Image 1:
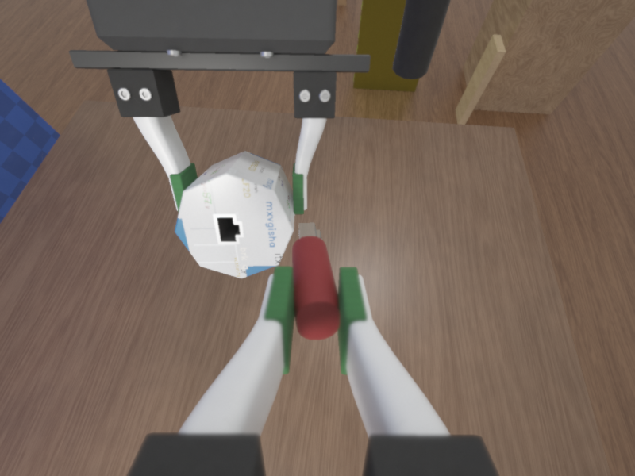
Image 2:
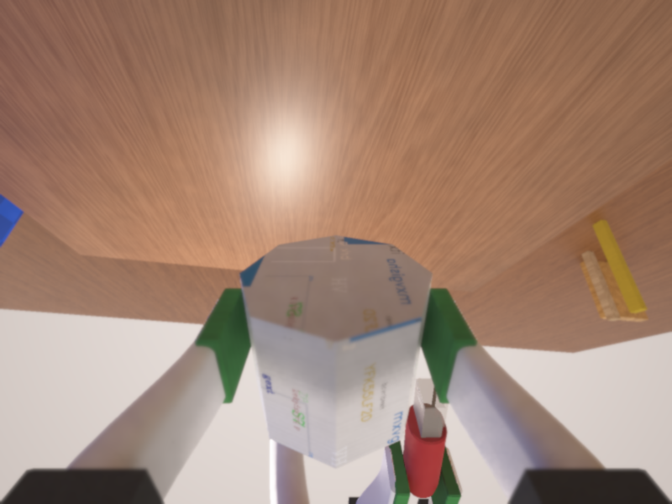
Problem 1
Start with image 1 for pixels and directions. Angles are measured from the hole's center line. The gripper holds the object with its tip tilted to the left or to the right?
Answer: The tip is tilted to the left.
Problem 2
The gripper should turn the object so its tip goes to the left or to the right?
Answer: So the tip goes to the right.
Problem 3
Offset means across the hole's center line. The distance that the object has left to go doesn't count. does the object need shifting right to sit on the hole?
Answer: no
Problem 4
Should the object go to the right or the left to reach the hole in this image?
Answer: The left
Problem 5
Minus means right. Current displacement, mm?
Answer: -33 mm
